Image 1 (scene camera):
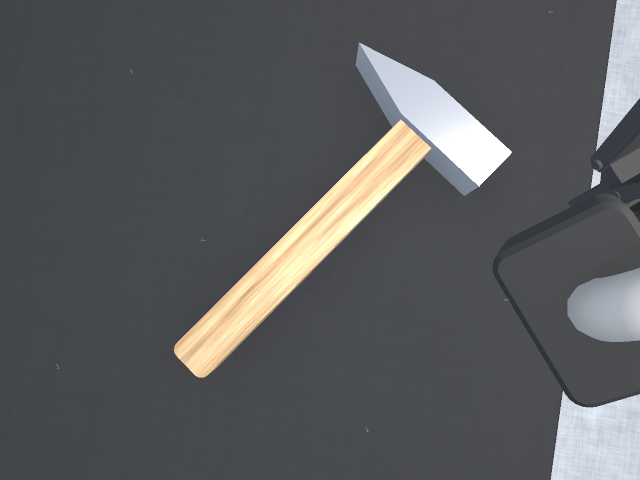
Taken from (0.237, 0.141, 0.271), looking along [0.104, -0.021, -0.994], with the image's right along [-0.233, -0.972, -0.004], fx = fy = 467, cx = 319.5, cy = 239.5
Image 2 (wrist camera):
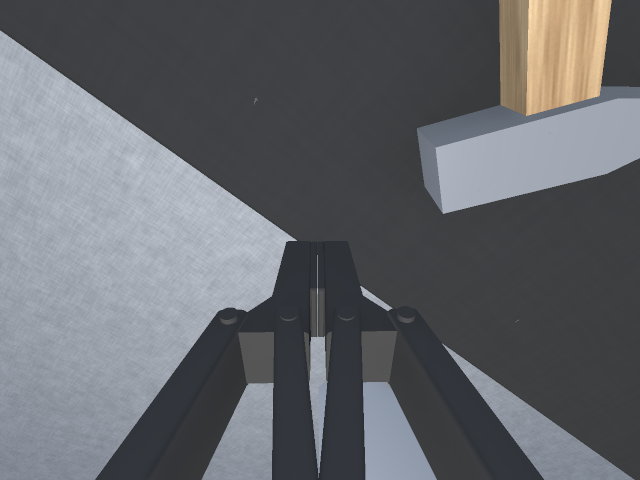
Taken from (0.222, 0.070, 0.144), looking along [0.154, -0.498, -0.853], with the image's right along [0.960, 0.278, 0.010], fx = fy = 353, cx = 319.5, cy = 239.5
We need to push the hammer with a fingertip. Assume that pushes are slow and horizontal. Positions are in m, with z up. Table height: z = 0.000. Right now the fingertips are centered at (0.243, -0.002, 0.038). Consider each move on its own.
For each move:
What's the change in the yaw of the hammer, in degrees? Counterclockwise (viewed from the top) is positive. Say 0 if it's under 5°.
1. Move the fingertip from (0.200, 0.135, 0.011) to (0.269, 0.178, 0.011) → -21
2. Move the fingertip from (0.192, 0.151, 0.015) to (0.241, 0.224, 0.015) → -15
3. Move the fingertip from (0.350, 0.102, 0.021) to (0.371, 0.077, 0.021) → -19
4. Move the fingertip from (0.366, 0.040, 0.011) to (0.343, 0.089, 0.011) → 28
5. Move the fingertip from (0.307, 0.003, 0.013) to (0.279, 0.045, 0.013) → -29
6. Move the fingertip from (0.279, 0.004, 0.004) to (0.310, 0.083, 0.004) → -23
